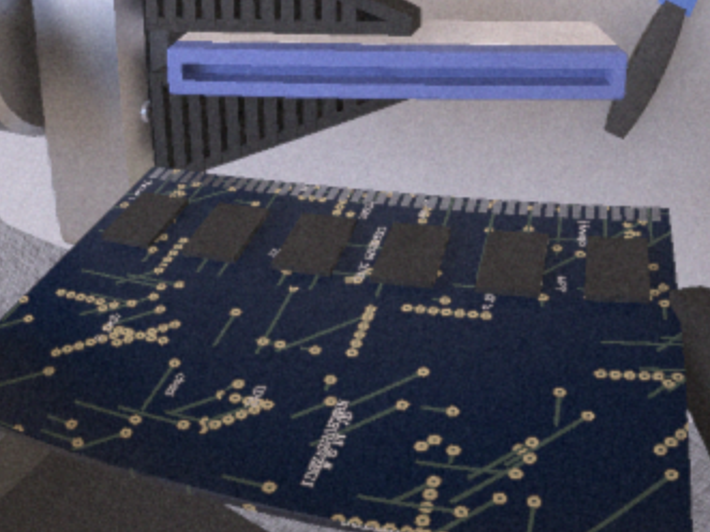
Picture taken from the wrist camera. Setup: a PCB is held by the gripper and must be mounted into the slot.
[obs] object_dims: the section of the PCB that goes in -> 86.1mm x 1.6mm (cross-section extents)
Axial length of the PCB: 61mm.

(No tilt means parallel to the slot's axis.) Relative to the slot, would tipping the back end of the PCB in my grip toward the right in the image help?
Yes
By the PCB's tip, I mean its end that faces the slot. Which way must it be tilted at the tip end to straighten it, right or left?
left
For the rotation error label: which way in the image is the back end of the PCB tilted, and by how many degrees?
Left, 12°
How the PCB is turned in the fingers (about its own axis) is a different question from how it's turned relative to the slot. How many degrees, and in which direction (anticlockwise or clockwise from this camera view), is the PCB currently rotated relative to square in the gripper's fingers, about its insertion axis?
2°, anticlockwise
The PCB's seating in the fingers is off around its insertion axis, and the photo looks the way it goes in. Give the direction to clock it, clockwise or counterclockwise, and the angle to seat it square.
clockwise, 2°
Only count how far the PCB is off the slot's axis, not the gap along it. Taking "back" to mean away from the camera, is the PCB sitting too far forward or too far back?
too far back
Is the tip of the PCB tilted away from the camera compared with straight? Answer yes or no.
no
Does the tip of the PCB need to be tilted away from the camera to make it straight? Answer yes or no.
yes
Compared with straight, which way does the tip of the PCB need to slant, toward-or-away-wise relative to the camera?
Away from the camera
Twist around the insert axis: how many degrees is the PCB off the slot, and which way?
2°, counterclockwise
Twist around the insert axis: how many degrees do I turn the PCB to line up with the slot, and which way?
2°, clockwise
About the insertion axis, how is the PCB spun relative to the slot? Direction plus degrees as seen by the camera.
CCW 2°
